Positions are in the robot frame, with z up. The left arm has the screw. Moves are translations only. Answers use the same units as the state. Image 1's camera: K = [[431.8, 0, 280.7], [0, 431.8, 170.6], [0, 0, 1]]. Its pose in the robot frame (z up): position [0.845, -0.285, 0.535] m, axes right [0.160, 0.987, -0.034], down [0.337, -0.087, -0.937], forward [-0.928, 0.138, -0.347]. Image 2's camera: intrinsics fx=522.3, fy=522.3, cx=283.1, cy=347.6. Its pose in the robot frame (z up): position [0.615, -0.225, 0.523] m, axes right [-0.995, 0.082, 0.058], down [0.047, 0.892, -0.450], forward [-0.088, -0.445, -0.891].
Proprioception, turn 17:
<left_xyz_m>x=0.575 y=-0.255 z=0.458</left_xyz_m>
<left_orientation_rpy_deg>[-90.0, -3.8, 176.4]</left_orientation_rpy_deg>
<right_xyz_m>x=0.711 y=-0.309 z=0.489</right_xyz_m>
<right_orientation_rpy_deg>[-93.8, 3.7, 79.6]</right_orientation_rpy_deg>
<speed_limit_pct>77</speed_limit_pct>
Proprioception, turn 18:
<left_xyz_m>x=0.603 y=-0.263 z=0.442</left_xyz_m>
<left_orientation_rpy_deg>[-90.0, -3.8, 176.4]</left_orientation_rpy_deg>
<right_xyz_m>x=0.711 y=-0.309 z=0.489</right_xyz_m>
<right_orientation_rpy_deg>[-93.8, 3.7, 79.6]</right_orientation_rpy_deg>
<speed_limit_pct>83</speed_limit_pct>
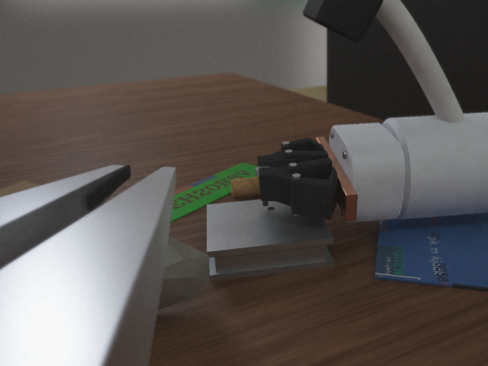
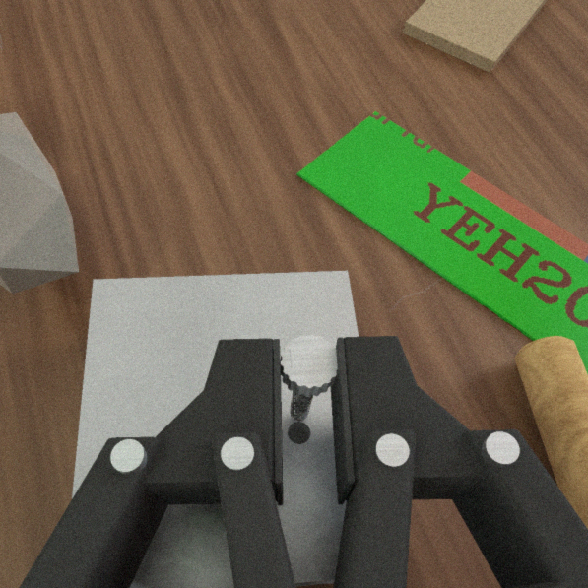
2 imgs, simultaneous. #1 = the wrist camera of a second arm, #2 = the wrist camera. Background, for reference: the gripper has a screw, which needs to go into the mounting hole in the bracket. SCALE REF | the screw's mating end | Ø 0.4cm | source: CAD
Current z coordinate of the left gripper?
0.442

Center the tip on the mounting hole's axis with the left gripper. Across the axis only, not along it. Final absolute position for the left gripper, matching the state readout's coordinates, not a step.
x=0.603 y=-0.259 z=0.442
